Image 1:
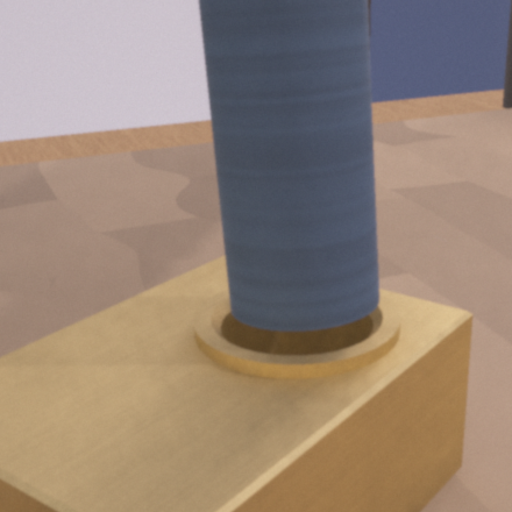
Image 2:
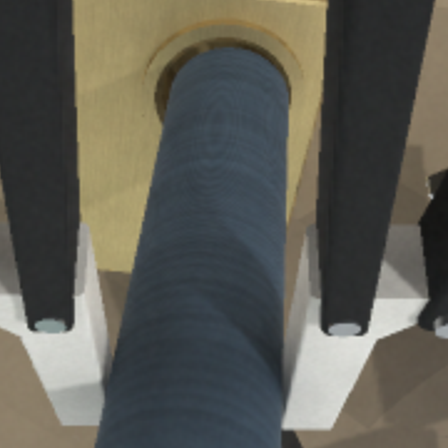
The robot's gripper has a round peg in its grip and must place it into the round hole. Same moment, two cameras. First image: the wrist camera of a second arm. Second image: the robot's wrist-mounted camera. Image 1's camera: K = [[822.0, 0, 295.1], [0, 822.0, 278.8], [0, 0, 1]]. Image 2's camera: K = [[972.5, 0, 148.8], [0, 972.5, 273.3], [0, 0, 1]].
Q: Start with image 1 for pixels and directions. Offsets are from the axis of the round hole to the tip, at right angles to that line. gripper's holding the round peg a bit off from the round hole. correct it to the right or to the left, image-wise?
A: to the left
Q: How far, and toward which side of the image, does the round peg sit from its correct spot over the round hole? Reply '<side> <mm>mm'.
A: right 1.8mm
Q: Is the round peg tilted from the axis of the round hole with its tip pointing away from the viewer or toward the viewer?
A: Toward
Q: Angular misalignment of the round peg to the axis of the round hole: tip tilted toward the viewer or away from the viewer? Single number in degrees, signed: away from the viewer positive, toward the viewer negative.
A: -4
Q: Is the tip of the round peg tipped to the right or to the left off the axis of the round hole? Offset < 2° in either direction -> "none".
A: Right
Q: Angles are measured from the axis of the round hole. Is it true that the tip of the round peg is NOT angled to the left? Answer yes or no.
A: yes
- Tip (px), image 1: (305, 302)
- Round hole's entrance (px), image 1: (296, 315)
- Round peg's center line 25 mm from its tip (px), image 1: (296, 187)
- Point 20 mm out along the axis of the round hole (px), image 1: (295, 227)
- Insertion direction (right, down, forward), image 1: [0.02, 0.92, 0.38]
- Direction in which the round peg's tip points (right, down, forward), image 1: [0.07, 0.94, 0.32]
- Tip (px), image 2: (228, 102)
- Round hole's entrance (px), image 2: (222, 99)
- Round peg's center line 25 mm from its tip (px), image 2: (222, 152)
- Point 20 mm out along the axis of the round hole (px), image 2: (223, 140)
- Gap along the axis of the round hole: 3.0 mm
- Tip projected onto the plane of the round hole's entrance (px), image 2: (228, 96)
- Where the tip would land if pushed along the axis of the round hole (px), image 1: (305, 315)
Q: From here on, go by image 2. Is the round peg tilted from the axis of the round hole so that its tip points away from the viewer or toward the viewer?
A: Away
